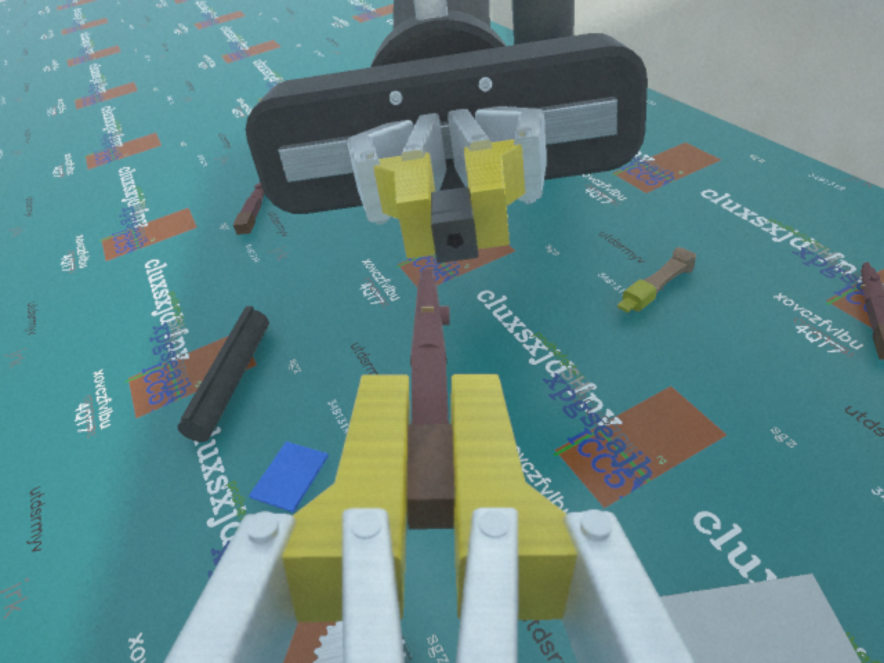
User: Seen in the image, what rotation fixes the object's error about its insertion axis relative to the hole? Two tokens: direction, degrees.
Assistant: anticlockwise 9

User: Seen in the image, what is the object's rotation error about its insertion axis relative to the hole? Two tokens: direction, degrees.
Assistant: clockwise 9

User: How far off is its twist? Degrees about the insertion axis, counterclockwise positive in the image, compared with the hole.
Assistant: -9

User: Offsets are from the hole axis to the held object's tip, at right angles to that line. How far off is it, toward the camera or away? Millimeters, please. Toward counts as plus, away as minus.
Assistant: -6 mm

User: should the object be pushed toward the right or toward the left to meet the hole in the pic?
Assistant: toward the right

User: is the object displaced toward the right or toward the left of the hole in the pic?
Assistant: toward the left

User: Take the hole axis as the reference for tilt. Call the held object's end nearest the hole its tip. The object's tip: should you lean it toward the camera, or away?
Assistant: away

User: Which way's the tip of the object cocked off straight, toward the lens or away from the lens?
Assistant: Toward

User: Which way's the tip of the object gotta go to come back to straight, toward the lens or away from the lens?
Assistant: Away
